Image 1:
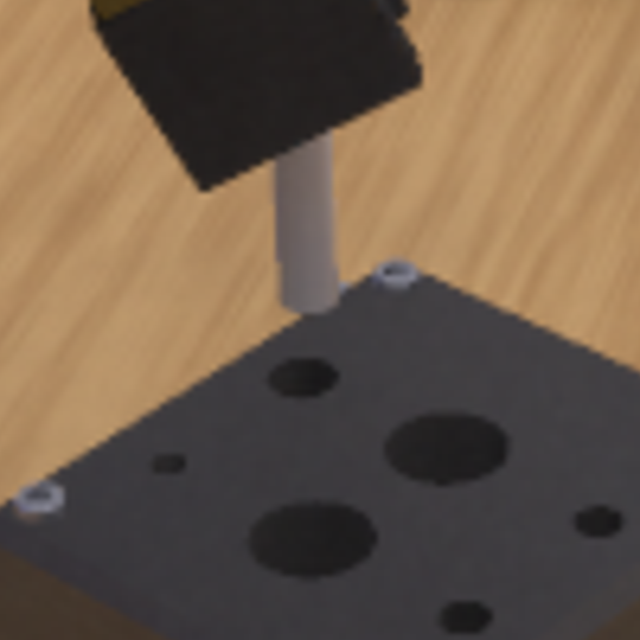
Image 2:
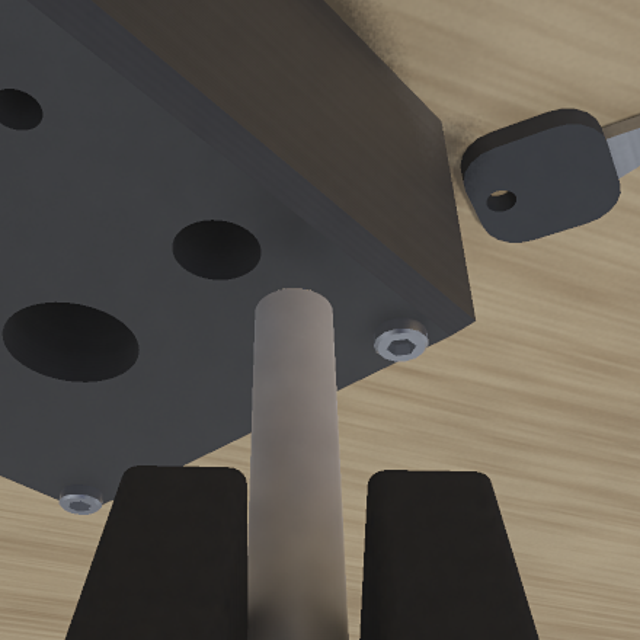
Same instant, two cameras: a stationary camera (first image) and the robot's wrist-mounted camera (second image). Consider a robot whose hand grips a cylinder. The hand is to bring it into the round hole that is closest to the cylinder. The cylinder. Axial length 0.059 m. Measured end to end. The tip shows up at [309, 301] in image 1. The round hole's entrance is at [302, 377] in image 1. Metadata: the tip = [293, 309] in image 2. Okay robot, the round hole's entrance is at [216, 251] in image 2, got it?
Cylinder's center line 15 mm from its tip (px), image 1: [302, 181]
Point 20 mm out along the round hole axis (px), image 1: [293, 219]
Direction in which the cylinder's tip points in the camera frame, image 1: [0.03, 0.87, 0.49]
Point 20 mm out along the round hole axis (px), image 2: [193, 460]
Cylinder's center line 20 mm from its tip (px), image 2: [295, 542]
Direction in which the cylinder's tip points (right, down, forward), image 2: [-0.03, -0.71, 0.70]
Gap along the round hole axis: 5.2 mm
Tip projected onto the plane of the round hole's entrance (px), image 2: [294, 263]
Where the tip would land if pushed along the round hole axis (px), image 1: [311, 341]
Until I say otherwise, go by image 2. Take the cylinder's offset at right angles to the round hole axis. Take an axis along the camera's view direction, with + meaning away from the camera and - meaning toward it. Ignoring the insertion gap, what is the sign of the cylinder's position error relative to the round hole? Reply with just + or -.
+
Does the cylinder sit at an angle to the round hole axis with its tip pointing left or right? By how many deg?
Left, 1°
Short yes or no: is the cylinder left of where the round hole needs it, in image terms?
No
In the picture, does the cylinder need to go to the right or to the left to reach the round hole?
It needs to go to the left.
